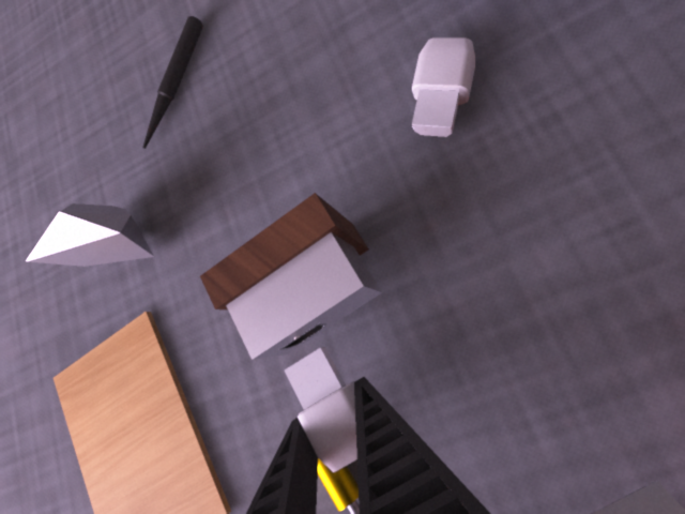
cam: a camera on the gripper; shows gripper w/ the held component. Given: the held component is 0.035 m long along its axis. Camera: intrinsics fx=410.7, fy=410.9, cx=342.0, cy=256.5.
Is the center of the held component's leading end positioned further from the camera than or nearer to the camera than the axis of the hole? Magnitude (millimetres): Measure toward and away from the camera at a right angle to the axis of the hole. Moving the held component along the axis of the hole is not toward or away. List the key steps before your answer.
Tip at (306, 357), hole at (305, 336)
Gap along the axis ≈ 6.6 mm
Pushed straight in, it lands at (297, 341)
Its miss has a component of 0.3 px further from the camera
Scale that way ≈ 0.52 px/mm
Offset = 0.3 / 0.52 = 0.6 mm
So: 0.6 mm further
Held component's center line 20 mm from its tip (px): (334, 411)
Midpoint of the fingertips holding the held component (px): (336, 409)
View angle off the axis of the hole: 79°
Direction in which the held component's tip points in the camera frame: [-0.49, -0.82, 0.29]
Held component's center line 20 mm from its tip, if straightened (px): (334, 411)
